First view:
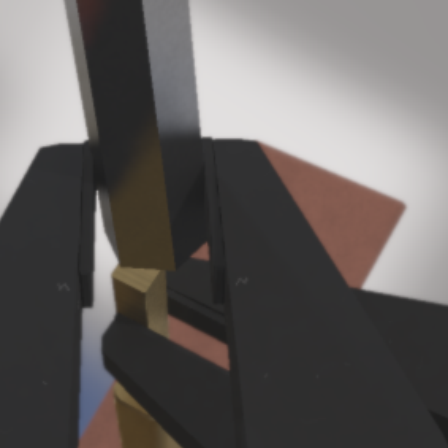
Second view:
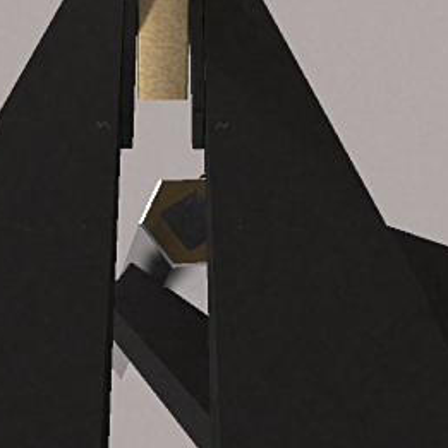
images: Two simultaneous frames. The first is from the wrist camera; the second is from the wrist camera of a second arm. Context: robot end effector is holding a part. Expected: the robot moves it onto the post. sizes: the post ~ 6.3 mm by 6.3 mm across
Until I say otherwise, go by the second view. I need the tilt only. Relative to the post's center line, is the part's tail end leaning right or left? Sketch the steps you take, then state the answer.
Leading end at (192, 220)
20 mm back along its center line: (165, 280)
If it were straight, that would be at (189, 303)
The difference has a component of 24.5 px left
At about 6.79 px/mm, that's 24.5 / 6.79 = 3.6 mm
Its tail end leans asin(3.6 / 20) = 10° that way, so its leading end points right
Answer: Left

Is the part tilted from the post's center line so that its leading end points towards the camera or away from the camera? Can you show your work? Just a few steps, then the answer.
Leading end at (192, 220)
20 mm back along its center line: (165, 280)
If it were straight, that would be at (189, 303)
The difference has a component of 20.6 px away from the camera
At about 5.87 px/mm, that's 20.6 / 5.87 = 3.5 mm
Its tail end leans asin(3.5 / 20) = 10° that way, so its leading end points towards the camera
Answer: Towards

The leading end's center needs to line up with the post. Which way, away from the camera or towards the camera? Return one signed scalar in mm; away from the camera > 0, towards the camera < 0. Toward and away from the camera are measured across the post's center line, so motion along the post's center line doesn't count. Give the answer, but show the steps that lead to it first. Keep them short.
The second view: leading end at (192, 220), post at (163, 81)
The first view: leading end at (157, 236), post at (137, 268)
Let g be the gap along the axis, d the offset away from the second view's camera, and s the offset to the right in the second view
s ≈ 4.3 mm
In the second view it looks 18.6 mm out along the axis: 0.69 g - 0.73 d + 0.02 s = 18.6
In the first view it looks 4.0 mm out along the axis: 0.52 g + 0.49 d - 0.7 s = 4.0
Solving: g = 19.8 mm, d = -6.7 mm
Answer: +6.7
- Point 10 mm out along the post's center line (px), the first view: (134, 233)
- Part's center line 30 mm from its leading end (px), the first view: (132, 51)
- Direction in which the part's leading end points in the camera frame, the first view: [0.10, 0.79, 0.60]
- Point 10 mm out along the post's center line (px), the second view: (162, 133)
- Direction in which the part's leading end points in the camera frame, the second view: [0.19, -0.61, -0.77]
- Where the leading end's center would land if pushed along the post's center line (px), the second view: (196, 121)
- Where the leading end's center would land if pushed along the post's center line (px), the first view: (161, 309)

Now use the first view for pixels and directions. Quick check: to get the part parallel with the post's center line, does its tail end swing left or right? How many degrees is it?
Right, 3°

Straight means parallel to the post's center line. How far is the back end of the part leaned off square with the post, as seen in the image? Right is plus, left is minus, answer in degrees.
-3°
